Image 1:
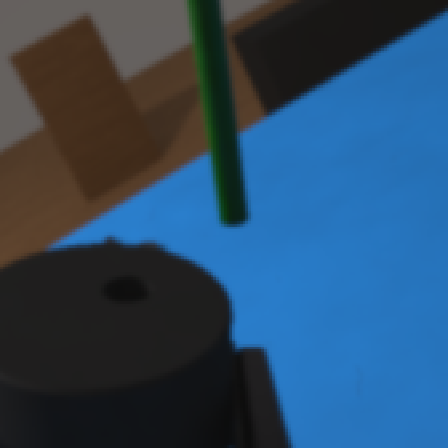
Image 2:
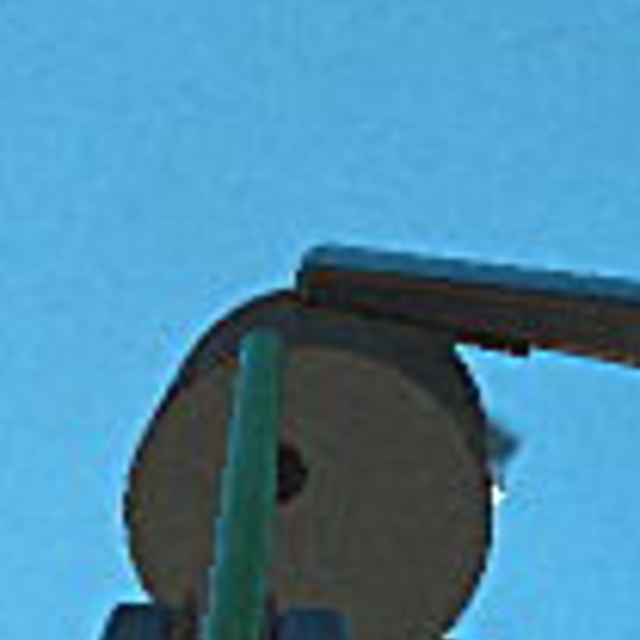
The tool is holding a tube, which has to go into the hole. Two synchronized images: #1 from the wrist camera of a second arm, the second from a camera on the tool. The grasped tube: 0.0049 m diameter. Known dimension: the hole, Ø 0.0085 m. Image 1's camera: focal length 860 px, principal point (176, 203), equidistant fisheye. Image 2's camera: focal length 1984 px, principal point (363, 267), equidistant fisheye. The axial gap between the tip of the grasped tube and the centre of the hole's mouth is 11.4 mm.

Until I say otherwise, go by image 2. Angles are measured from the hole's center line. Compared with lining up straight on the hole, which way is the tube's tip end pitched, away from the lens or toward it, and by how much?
Toward the lens, 7°
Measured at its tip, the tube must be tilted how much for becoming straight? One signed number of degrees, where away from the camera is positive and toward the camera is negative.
+7°
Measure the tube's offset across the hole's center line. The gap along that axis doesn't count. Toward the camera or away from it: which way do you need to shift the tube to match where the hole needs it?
Away
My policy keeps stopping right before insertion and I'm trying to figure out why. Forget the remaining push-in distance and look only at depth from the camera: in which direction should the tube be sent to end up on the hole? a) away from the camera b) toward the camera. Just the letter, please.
a
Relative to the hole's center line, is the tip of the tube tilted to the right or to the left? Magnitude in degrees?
6° left
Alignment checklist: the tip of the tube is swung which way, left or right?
left
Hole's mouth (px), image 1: (127, 289)
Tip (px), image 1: (234, 218)
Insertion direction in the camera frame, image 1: [0.02, 0.90, 0.43]
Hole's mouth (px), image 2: (271, 473)
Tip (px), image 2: (263, 349)
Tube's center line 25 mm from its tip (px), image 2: (254, 442)
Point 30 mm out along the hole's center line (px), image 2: (245, 556)
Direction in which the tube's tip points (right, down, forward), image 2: [-0.01, -0.33, 0.94]
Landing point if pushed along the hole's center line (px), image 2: (272, 327)
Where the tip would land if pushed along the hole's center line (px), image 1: (233, 279)
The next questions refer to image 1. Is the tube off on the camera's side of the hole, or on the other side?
the other side
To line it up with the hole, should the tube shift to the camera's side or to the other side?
the camera's side
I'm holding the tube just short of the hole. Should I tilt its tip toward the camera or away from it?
Toward the camera.
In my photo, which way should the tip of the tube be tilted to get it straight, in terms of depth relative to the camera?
Toward the camera
